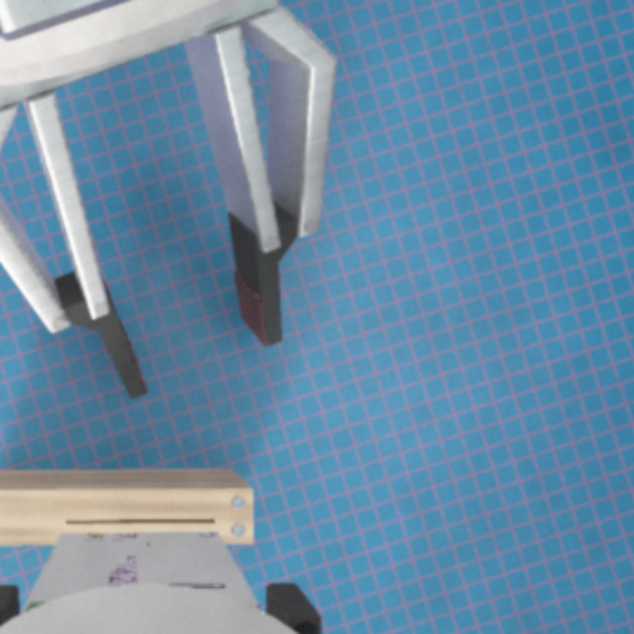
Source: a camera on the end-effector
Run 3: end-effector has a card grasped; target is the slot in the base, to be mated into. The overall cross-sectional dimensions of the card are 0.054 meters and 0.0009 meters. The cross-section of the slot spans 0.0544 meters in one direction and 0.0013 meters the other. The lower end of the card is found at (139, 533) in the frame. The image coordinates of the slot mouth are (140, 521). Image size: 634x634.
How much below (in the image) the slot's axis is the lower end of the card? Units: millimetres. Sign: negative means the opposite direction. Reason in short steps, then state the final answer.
Tip at (139, 533), slot at (140, 521)
Gap along the axis ≈ 9.9 mm
Pushed straight in, it lands at (139, 525)
Its miss has a component of 4.4 px down in the image
Scale that way ≈ 2.76 px/mm
Offset = 4.4 / 2.76 = 1.6 mm
=> 1.6
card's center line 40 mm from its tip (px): (140, 574)
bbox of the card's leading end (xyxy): [64, 531, 213, 535]
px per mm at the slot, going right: 2.8
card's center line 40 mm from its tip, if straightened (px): (138, 574)
